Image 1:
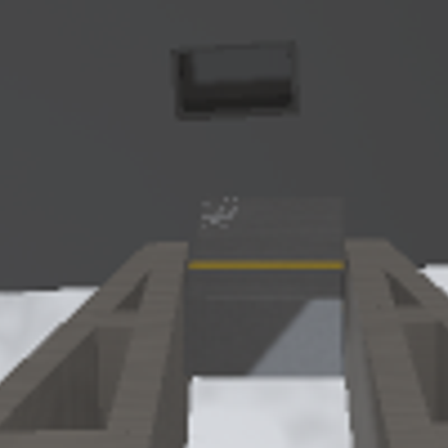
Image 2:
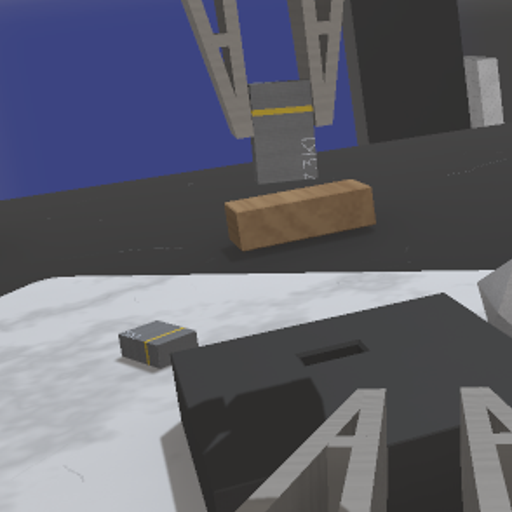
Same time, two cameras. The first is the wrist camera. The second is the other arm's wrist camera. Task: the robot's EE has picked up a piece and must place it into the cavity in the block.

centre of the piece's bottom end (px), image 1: (275, 230)
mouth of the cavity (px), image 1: (236, 81)
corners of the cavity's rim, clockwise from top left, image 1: (178, 54), (289, 48), (293, 108), (182, 114)
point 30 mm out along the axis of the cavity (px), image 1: (232, 155)
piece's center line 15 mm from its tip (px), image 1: (267, 295)
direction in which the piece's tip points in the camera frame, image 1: [0.05, -0.19, 0.98]
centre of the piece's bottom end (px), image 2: (286, 179)
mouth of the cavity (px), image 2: (332, 352)
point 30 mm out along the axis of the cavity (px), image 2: (315, 233)
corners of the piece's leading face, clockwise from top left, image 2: (254, 180), (312, 174), (318, 178), (258, 184)
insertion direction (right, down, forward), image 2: [0.12, 0.98, 0.16]
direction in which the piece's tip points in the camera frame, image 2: [0.07, 0.99, 0.12]
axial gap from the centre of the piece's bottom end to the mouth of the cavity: 43.4 mm
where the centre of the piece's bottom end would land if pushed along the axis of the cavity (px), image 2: (311, 352)
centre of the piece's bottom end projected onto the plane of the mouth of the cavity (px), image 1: (271, 106)

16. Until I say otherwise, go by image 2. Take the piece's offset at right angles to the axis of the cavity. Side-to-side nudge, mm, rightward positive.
5.1 mm

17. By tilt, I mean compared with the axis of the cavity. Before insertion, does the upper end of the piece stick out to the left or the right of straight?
right

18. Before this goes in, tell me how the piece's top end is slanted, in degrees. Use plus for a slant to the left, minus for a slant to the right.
-3°

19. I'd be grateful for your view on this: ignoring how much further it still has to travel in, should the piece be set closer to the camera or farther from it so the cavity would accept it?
closer

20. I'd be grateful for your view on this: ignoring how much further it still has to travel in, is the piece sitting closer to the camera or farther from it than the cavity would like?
farther
